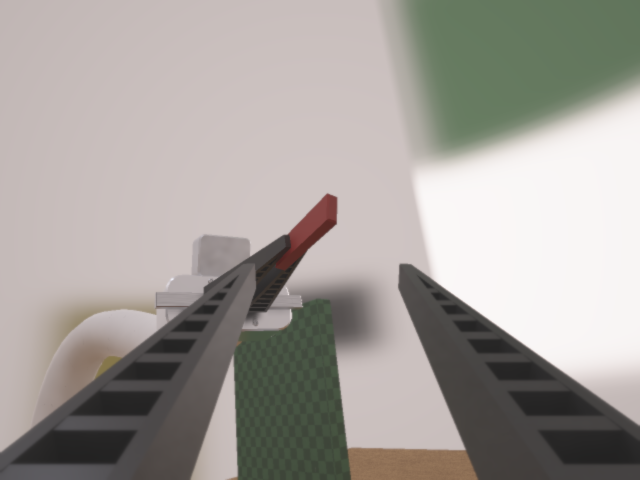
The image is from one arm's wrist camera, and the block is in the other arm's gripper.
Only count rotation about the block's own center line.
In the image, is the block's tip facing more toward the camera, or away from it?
Toward
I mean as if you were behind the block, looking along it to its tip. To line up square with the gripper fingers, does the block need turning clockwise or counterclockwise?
Clockwise
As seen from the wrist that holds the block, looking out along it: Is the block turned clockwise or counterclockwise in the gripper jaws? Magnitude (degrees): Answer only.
13 deg counterclockwise
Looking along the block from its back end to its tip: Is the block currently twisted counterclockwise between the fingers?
Yes
